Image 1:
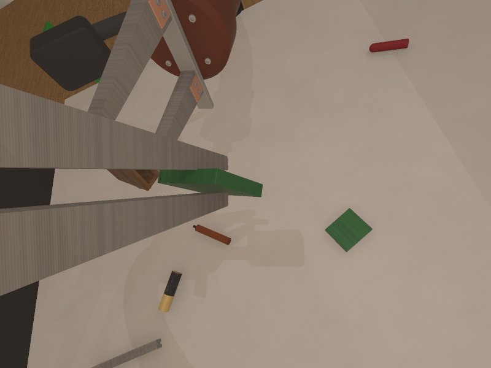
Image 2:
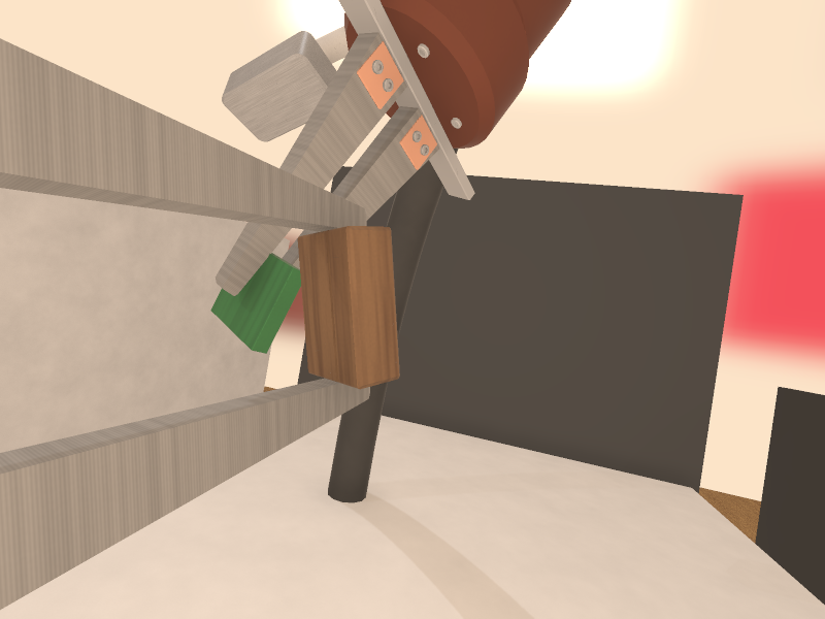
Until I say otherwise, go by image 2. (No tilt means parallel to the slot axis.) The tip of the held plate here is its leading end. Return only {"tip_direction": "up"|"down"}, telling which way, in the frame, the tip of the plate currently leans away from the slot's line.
{"tip_direction": "down"}
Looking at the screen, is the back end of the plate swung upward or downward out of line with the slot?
upward
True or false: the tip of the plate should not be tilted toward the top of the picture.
False
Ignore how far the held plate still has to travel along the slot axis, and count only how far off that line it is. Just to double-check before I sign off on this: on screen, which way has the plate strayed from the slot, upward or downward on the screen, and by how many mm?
Downward, 3.7 mm
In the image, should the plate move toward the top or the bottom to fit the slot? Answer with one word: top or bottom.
top
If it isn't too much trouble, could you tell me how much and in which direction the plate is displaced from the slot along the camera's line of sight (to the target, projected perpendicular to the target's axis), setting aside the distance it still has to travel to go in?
0.7 mm away from the camera
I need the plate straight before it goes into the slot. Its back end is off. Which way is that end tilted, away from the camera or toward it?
Toward the camera.
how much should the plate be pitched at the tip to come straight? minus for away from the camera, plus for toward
+8°
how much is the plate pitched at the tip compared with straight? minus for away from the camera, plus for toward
-8°
